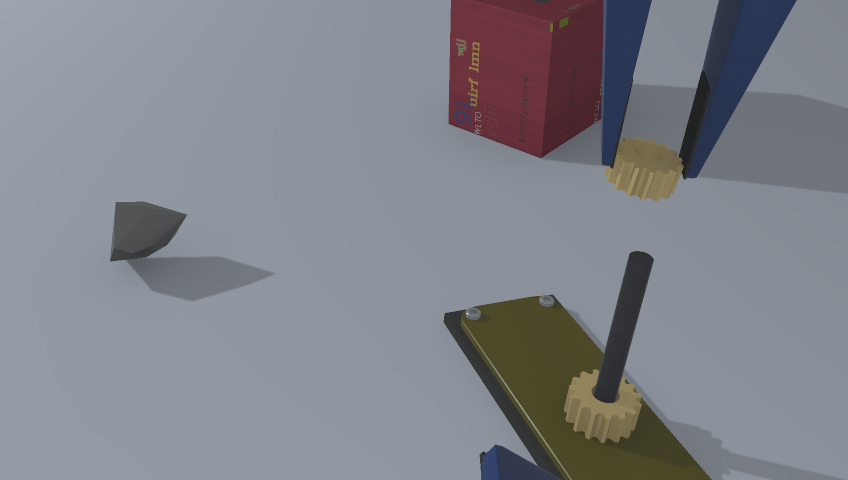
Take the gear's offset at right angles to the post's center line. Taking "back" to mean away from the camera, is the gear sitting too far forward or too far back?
too far back
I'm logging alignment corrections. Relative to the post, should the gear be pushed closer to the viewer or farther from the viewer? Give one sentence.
It should be pushed closer to the viewer.
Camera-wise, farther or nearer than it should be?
Farther
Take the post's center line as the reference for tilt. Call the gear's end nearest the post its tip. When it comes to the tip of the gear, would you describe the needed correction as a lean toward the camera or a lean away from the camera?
Toward
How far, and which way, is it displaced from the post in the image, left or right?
6.4 mm left
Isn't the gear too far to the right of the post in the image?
No
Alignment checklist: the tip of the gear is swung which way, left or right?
left
